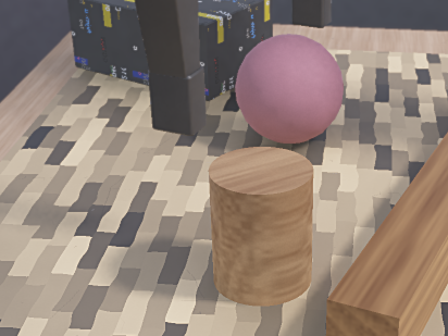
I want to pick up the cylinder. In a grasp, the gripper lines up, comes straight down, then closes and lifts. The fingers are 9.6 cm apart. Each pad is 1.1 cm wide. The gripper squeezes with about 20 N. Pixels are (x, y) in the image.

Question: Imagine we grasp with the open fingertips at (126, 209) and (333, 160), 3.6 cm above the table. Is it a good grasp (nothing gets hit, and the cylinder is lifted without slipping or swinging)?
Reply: No.
